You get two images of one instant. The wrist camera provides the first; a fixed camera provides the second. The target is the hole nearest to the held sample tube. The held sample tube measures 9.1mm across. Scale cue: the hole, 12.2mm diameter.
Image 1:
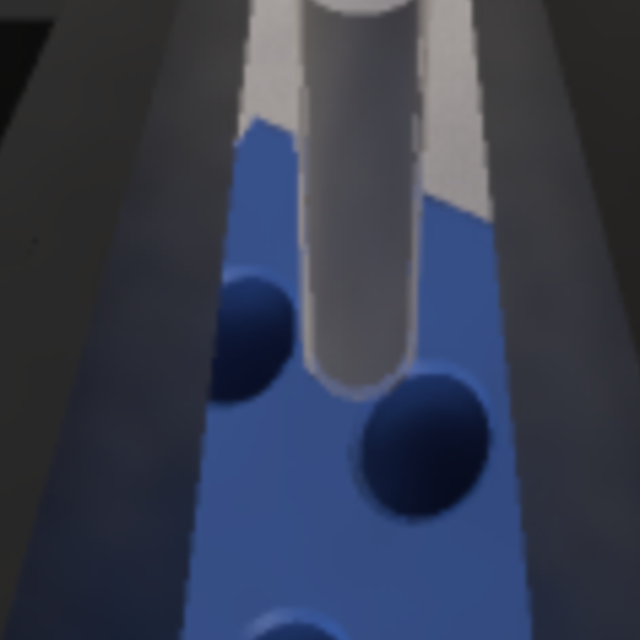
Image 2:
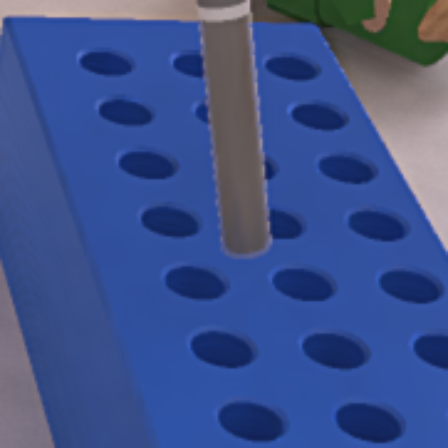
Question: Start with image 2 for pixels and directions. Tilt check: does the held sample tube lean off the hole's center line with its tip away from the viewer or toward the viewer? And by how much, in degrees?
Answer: Toward, 7 degrees

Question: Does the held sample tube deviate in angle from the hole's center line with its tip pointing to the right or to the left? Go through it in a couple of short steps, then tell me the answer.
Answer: Tip at x=246, y=250
30 mm back along its center line: x=232, y=98
If it were straight, that would be at x=281, y=110
The difference has a component of 50.6 px to the left
At about 5.64 px/mm, that's 50.6 / 5.64 = 9.0 mm
Its back end leans asin(9.0 / 30) = 17° that way, so its tip points to the right
Answer: Right

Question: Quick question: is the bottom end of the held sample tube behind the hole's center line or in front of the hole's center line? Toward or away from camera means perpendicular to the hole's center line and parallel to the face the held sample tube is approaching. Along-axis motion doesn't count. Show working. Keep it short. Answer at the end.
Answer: Image 2: tip at x=246, y=250, hole at x=222, y=346
Image 1: tip at x=359, y=349, hole at x=421, y=439
Let g be the gap along the axis, d the offset away from image 2's camera, and s the offset to the right in image 2
s ≈ 0.1 mm
In image 2 it looks 18.5 mm out along the axis: 0.83 g + 0.56 d = 18.5
In image 1 it looks 8.1 mm out along the axis: 0.47 g - 0.88 d - 0.02 s = 8.1
Solving: g = 21.0 mm, d = 2.0 mm
Answer: Behind
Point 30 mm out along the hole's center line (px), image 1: x=310, y=278
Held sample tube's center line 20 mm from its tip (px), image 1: x=360, y=200
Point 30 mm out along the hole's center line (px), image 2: x=255, y=214
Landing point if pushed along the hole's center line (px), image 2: x=224, y=340
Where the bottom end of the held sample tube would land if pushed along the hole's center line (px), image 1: x=433, y=457

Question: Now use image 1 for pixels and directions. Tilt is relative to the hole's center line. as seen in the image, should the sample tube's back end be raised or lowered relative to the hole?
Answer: it should be lowered.

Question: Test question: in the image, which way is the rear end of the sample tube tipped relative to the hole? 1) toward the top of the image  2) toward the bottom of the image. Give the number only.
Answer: 1
